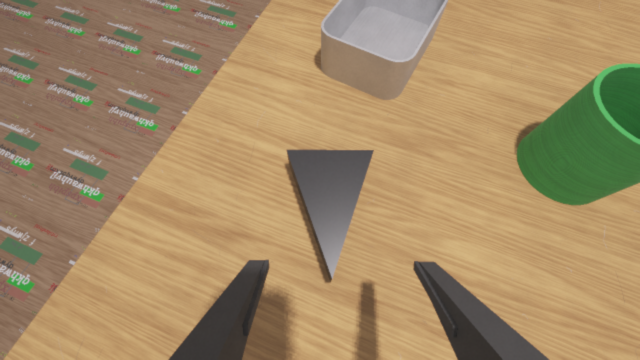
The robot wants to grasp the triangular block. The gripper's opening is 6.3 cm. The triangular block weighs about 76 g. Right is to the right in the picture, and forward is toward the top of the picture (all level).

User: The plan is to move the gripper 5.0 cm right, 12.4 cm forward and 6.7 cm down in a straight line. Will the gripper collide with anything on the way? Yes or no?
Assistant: No
